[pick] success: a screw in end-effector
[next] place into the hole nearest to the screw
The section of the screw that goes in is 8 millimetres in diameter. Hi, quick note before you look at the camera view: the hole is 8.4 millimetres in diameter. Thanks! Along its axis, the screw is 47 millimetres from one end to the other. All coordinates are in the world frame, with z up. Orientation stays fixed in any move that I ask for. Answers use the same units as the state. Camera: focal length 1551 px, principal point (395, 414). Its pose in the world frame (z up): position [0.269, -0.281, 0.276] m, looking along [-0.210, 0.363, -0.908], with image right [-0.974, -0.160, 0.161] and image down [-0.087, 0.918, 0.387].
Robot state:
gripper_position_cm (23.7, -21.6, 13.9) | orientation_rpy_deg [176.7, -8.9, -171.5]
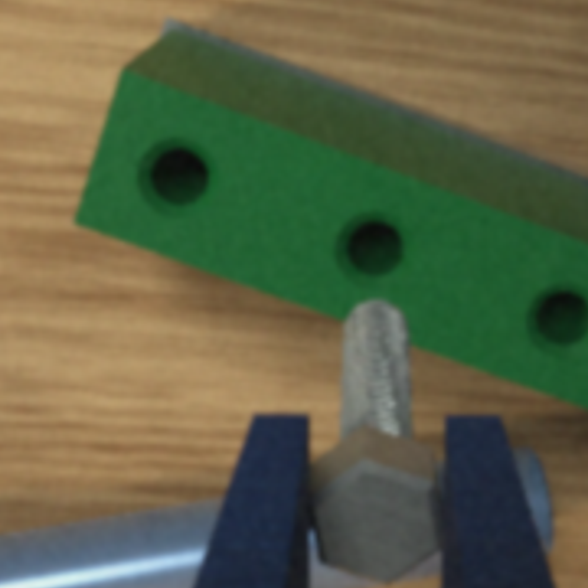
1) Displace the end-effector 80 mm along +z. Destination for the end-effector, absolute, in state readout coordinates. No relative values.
(23.7, -21.6, 21.9)

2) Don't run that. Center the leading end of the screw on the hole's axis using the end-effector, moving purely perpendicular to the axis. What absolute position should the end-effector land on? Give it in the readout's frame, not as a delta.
(23.7, -21.7, 13.9)
